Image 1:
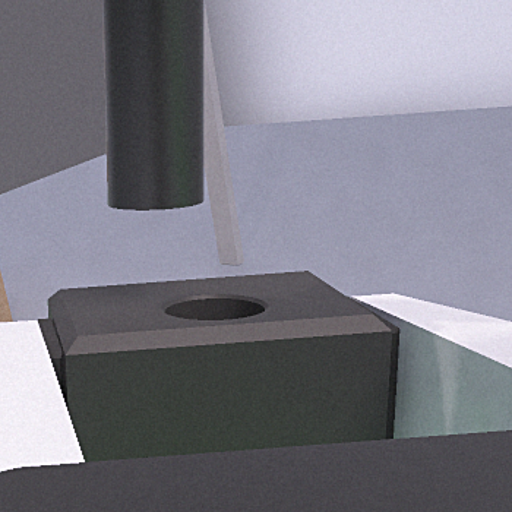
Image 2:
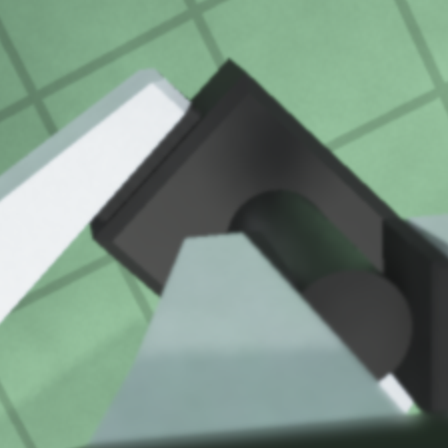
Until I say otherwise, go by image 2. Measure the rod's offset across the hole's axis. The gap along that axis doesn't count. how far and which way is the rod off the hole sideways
0.7 mm left
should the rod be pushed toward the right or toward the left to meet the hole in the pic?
toward the right
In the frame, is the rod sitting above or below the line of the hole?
Above
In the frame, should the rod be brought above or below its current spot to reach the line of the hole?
Below
